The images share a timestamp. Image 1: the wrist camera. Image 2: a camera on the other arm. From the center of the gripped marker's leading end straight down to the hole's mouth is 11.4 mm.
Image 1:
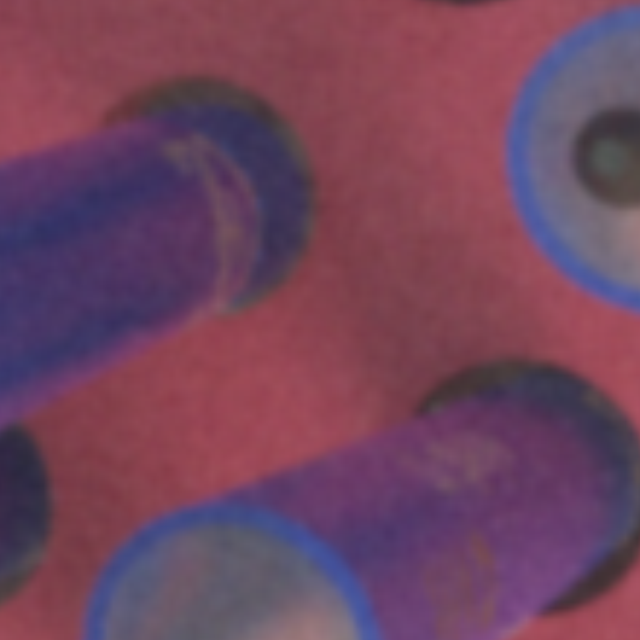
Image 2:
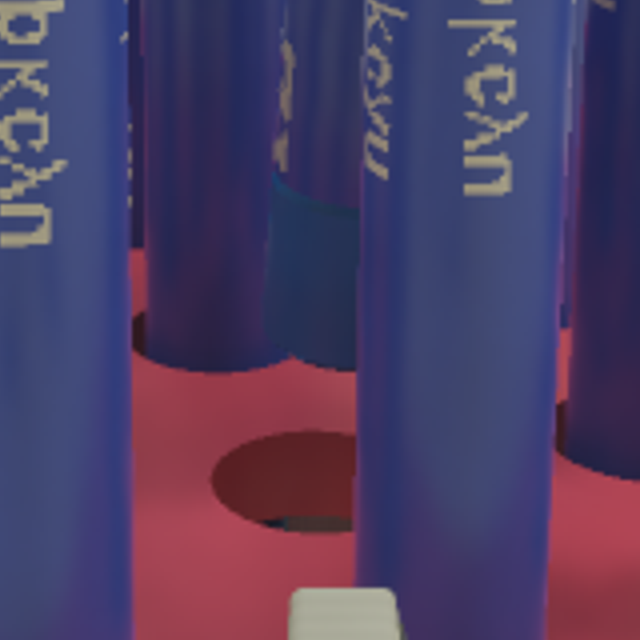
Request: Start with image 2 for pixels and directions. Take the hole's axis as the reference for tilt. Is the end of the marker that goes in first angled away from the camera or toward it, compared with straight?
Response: away
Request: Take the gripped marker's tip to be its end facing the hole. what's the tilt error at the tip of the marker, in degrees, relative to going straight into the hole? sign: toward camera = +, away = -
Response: -4°
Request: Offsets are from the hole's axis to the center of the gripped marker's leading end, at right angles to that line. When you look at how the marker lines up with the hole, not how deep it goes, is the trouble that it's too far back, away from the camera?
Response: Yes
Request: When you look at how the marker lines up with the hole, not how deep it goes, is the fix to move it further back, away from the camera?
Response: No
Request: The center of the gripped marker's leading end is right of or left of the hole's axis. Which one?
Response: Right
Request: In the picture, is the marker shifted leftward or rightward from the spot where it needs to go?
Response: It's shifted rightward.
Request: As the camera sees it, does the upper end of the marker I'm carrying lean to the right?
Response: Yes
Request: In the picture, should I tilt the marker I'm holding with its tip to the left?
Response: No
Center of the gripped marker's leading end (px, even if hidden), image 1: [211, 200]
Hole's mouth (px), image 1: [195, 196]
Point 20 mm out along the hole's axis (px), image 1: [130, 198]
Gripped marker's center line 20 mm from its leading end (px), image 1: [135, 232]
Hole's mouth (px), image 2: [316, 480]
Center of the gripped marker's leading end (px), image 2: [342, 336]
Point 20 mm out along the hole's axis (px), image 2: [319, 251]
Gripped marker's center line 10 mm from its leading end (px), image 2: [352, 225]
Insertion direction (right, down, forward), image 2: [0.00, 0.96, 0.29]
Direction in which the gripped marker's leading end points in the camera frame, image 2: [-0.06, 0.93, 0.36]
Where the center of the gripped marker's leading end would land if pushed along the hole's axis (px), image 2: [340, 463]
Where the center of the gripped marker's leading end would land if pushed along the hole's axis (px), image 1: [246, 199]
